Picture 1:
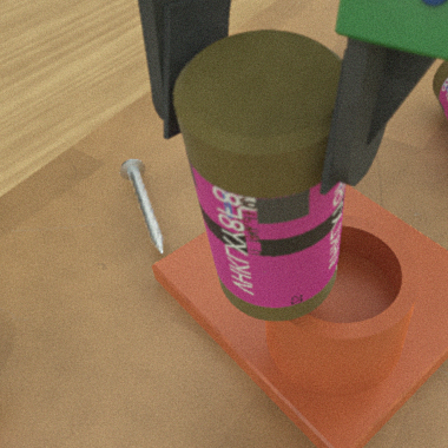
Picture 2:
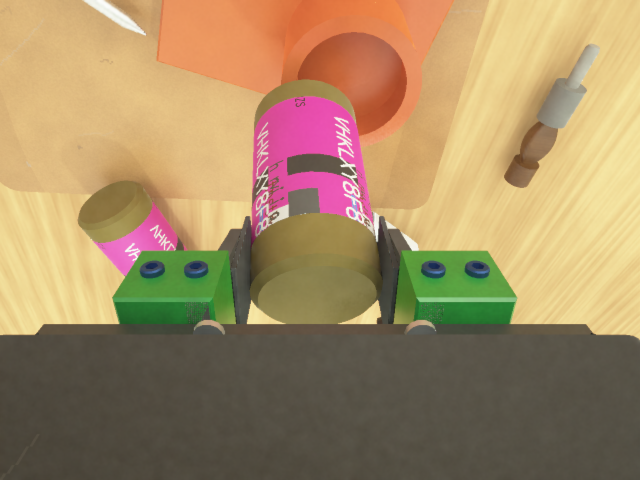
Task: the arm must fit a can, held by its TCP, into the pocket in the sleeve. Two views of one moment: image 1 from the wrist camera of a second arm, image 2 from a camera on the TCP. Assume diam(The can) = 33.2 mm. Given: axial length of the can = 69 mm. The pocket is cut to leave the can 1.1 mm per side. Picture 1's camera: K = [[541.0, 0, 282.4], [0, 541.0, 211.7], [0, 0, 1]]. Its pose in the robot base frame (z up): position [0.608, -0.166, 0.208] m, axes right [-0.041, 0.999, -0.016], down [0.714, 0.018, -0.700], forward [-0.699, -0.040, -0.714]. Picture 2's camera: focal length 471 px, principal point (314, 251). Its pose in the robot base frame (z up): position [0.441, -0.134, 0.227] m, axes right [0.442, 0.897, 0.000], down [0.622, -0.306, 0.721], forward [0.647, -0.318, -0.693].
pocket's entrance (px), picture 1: (339, 270)
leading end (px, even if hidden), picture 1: (277, 270)
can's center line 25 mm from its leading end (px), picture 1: (273, 219)
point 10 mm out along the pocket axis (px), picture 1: (342, 247)
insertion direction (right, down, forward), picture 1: [0.02, 0.70, 0.71]
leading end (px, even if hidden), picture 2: (304, 120)
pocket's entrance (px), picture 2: (351, 88)
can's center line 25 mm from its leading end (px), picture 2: (308, 173)
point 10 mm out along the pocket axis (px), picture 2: (352, 104)
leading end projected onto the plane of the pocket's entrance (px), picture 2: (304, 116)
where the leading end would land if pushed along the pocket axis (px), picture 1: (277, 275)
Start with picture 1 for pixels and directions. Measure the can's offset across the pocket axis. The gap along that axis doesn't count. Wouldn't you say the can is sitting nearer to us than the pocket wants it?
Yes
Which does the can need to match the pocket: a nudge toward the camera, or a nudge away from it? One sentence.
It needs a nudge away from the camera.
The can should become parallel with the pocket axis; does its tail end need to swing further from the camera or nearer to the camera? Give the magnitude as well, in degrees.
further, 8°
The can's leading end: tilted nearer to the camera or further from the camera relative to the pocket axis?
further
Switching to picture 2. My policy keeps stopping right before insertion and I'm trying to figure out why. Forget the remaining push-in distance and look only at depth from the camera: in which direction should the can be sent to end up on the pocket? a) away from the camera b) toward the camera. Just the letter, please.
b
